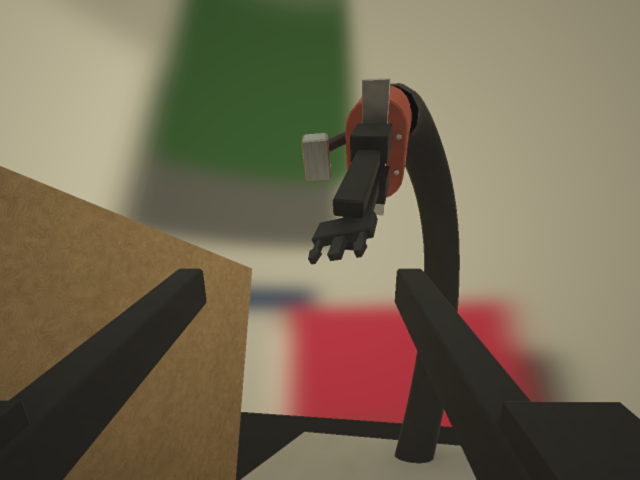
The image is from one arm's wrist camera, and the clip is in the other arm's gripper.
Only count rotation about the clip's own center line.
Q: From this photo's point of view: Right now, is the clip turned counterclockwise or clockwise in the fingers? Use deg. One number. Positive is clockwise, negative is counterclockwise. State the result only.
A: -19
